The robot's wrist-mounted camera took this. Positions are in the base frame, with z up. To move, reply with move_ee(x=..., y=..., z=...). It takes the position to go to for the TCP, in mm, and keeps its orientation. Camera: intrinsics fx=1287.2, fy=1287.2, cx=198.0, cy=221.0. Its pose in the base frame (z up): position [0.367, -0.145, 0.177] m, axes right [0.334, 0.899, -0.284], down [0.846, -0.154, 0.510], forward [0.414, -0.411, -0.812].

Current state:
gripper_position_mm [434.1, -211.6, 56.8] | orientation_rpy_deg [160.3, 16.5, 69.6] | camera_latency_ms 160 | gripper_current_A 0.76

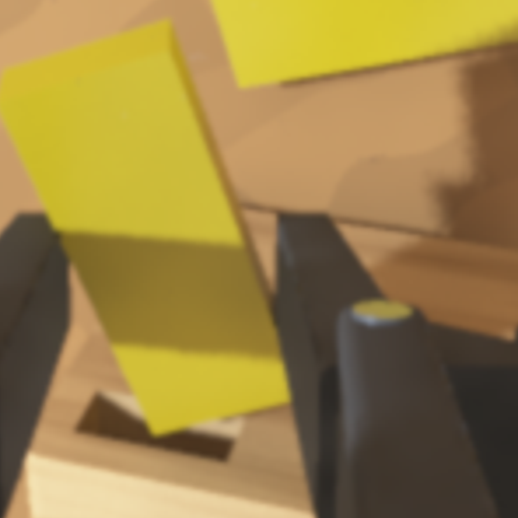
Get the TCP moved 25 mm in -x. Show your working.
Now at [434.1, -211.6, 56.8]
Move by [-25.0, 0.0, 0.0]
x: 434.1 - 25.0 = 409.1
y: -211.6 + 0.0 = -211.6
z: 56.8 + 0.0 = 56.8
Answer: move_ee(x=409.1, y=-211.6, z=56.8)

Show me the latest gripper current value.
0.76 A
